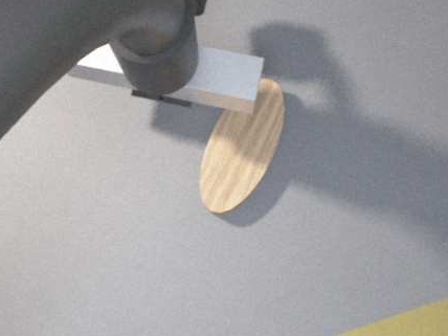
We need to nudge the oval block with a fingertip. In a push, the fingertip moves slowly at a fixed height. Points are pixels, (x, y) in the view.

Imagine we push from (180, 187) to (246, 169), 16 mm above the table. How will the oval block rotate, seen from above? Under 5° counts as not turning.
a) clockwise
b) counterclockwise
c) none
b

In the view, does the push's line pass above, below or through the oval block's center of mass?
Below it

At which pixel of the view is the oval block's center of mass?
(241, 147)

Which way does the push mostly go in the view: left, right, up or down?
right
